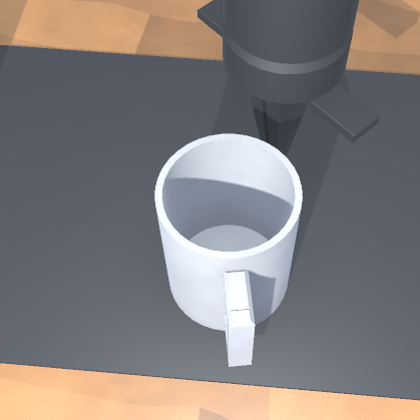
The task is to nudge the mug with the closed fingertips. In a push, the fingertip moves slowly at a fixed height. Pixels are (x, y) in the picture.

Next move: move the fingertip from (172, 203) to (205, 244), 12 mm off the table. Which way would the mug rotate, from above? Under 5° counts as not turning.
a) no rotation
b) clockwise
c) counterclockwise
a
